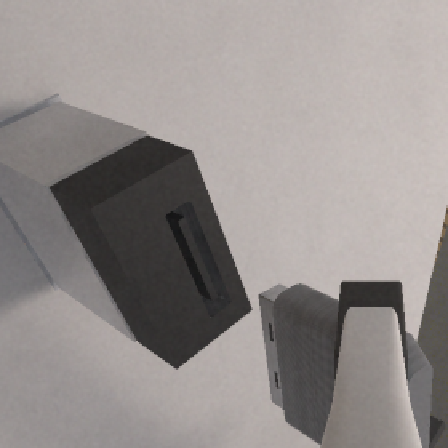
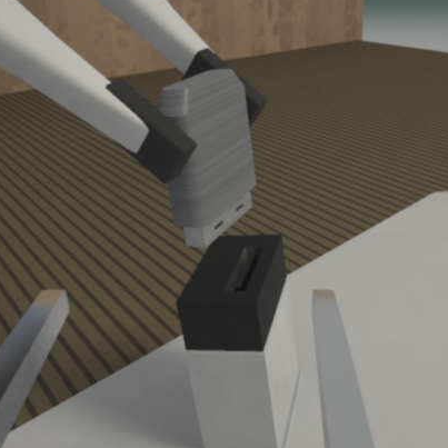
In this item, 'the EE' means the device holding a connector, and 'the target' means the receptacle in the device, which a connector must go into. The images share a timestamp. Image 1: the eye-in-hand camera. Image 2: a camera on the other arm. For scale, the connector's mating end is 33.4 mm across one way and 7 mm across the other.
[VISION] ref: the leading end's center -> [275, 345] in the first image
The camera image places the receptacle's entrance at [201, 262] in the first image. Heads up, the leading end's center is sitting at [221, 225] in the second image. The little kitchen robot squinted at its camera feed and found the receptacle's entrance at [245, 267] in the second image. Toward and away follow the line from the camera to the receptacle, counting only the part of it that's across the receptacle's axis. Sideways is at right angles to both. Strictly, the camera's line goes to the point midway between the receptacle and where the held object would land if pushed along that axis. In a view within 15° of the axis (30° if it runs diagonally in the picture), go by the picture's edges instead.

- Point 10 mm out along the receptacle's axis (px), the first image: [224, 274]
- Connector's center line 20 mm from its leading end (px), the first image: [330, 377]
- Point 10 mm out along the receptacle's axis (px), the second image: [241, 242]
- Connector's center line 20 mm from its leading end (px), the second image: [212, 165]
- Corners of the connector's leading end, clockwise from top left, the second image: [185, 246], [234, 205], [252, 207], [205, 248]
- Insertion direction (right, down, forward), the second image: [0.10, 0.88, 0.46]
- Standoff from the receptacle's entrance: 24.2 mm
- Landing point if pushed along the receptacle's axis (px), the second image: [231, 290]
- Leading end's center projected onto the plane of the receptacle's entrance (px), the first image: [217, 311]

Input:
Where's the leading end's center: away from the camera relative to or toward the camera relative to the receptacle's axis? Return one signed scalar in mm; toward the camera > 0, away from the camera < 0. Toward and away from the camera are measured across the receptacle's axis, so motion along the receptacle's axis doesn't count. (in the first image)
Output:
-13.8

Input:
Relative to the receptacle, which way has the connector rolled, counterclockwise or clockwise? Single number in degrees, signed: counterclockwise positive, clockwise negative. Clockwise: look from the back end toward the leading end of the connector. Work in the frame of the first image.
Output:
-13

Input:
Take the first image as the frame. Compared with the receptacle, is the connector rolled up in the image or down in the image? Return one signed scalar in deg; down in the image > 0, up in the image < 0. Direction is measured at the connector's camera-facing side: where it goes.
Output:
-13

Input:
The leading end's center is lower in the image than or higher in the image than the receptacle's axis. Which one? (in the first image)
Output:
Lower

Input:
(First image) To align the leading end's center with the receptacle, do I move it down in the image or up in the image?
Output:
Up
